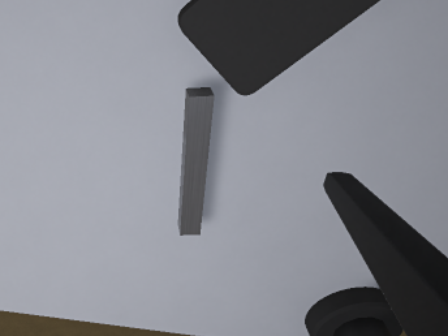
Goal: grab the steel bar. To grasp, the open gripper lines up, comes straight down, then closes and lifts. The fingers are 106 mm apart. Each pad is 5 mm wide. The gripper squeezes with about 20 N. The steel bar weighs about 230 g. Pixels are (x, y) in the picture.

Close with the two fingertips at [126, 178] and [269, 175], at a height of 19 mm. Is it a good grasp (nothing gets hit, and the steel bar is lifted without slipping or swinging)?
No.
